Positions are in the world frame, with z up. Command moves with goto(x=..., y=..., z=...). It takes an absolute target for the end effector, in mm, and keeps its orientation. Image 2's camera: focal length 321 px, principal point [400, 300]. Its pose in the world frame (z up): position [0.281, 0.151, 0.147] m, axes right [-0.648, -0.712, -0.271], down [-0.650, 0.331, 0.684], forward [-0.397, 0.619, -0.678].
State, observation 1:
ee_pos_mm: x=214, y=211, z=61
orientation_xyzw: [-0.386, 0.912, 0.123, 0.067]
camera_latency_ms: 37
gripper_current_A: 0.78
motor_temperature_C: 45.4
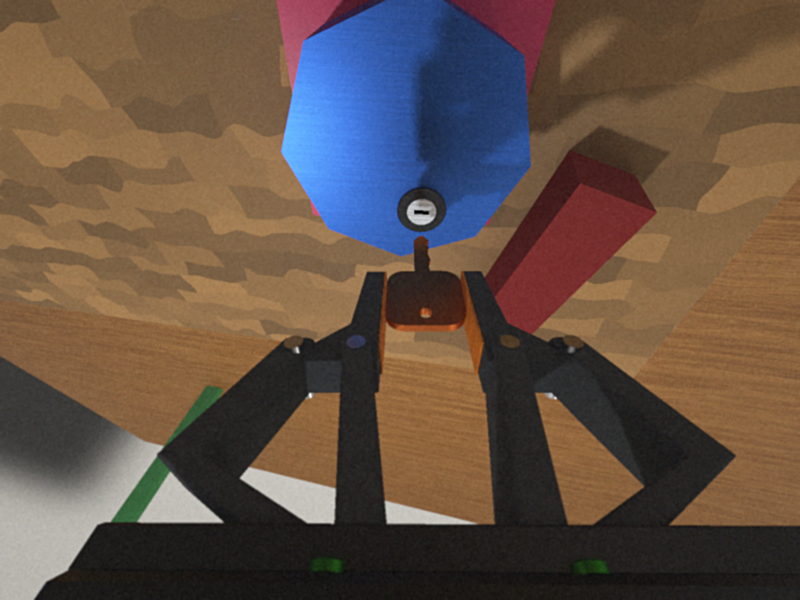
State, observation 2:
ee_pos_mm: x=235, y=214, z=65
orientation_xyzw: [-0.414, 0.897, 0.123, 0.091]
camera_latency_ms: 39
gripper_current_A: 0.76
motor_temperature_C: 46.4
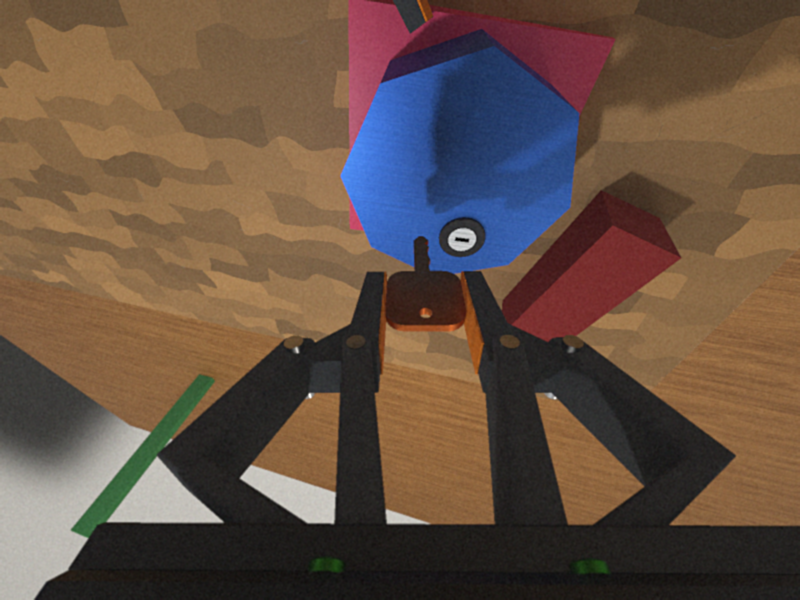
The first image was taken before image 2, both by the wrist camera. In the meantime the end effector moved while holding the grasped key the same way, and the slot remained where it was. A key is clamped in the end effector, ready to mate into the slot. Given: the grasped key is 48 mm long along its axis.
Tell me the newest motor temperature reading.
46.4 C

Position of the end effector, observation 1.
x=214, y=211, z=61

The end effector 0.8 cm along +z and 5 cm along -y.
goto(x=235, y=164, z=73)
